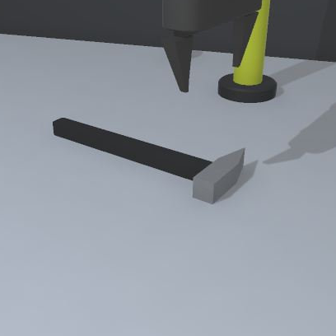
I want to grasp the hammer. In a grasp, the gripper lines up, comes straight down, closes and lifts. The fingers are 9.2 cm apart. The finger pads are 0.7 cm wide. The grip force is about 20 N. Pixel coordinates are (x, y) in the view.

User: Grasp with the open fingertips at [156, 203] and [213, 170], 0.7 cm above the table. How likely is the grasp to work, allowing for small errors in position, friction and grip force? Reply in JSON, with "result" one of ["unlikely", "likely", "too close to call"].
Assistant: {"result": "too close to call"}
